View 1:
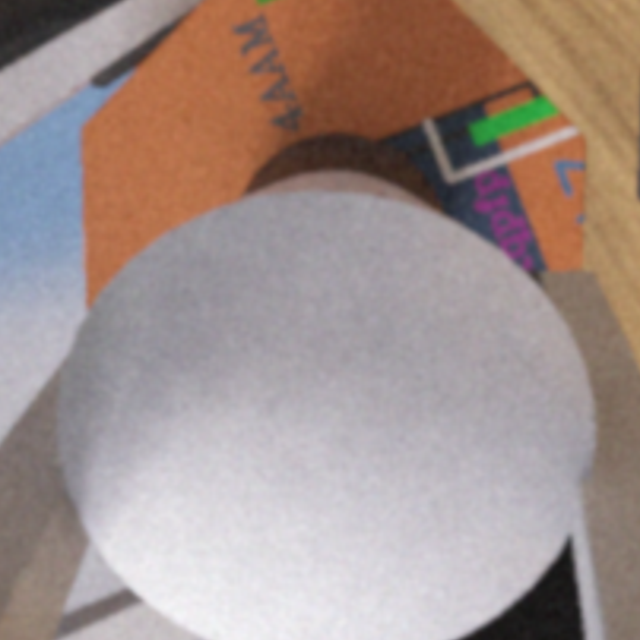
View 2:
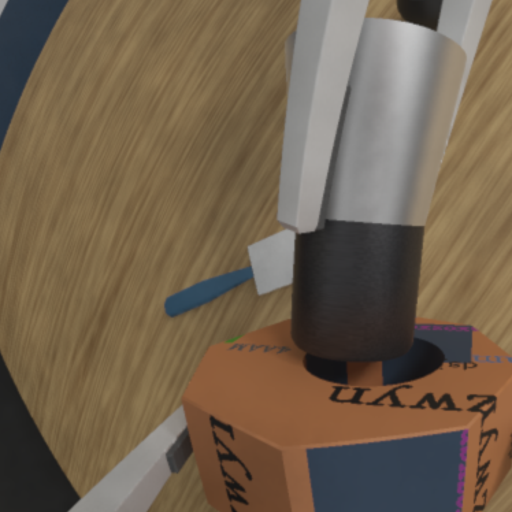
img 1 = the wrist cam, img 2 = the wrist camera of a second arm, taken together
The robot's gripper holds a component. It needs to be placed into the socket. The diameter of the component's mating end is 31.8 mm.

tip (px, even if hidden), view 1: (339, 233)
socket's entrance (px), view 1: (346, 270)
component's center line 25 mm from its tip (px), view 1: (336, 281)
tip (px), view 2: (351, 342)
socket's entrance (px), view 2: (373, 356)
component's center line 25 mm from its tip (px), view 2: (358, 245)
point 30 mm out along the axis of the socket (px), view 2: (369, 238)
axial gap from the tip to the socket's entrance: 2.9 mm
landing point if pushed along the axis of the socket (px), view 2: (352, 352)
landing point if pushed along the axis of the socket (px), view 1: (341, 229)
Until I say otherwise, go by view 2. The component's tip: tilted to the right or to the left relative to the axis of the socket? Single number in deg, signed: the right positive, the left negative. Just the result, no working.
-6
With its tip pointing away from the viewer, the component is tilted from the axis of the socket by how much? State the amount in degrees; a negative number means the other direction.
-2
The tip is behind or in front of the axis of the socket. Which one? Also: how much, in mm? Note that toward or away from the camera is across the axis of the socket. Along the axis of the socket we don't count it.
3.4 mm behind
